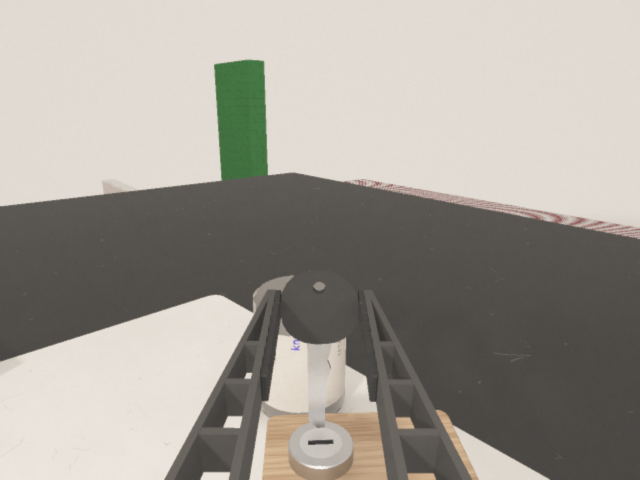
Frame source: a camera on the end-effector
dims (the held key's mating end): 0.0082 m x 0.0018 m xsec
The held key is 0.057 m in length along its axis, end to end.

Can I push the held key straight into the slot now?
Not yet. Roll the held key 3° counterclockwise, as seen from its top. Shift the held key 4.9 mm closer to the camera. Then guide it straight in.

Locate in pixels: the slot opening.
(320, 442)

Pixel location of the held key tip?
(320, 425)

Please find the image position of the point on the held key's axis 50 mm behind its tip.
(319, 292)

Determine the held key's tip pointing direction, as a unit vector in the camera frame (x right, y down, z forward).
[0.01, 0.95, 0.30]

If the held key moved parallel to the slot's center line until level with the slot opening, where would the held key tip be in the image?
(320, 432)

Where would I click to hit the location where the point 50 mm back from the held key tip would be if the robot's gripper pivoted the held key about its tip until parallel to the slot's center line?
(320, 291)
